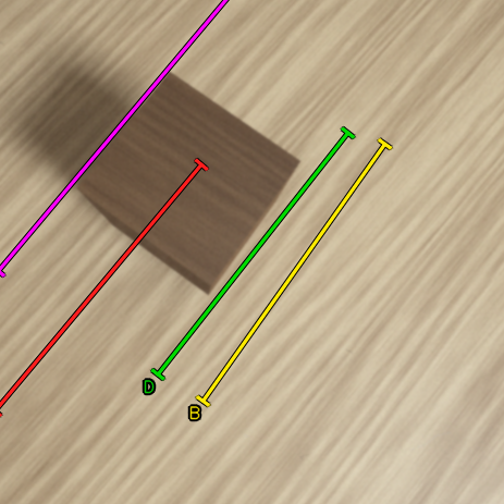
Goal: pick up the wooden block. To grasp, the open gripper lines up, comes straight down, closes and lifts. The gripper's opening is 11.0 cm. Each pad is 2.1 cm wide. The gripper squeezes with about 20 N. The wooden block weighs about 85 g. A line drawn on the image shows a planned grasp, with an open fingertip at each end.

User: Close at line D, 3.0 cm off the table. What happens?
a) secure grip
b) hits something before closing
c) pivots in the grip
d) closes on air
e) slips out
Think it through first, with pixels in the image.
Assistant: Open fingertips: (157, 374) and (347, 132)
Way in: clear.
The fingers overlap it by 3.3 cm from their tips.
Width at the pads: 4.5 cm
Once gripped, the pads press on it head-on.
Weight: about 85 g
Center of mass: (191, 198), 2.4 cm horizontally from the middle of where it's gripped
The pads can hold that.
Answer: a
